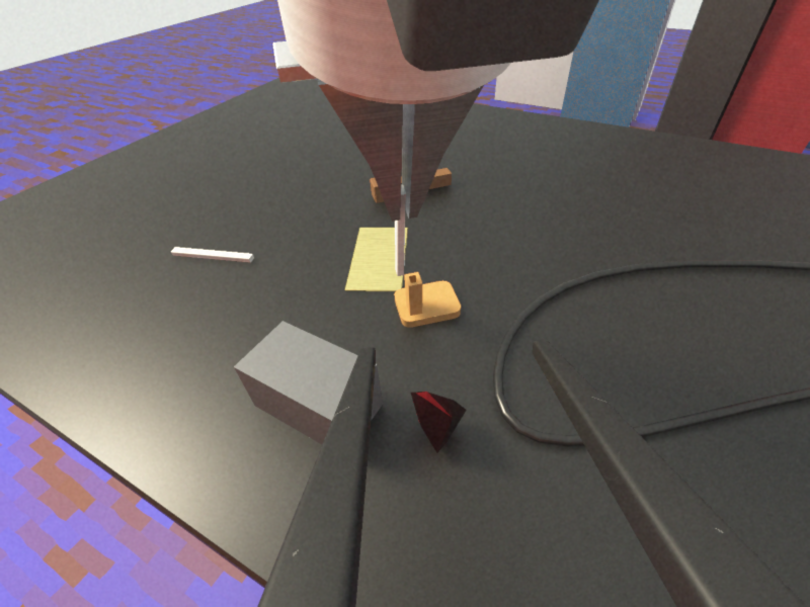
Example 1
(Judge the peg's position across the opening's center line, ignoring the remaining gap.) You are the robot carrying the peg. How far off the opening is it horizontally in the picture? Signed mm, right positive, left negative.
-9.0 mm
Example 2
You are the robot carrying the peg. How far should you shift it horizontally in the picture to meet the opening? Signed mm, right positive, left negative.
+9.0 mm
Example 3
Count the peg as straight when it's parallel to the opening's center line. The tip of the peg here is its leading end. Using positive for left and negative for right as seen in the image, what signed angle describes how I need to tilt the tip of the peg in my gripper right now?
-3°
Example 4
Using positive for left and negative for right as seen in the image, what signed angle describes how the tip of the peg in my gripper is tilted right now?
3°
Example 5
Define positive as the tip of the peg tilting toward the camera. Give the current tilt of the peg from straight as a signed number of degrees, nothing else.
-15
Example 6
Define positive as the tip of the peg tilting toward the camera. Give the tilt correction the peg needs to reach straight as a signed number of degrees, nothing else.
15
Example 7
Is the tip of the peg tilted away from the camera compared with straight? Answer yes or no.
yes
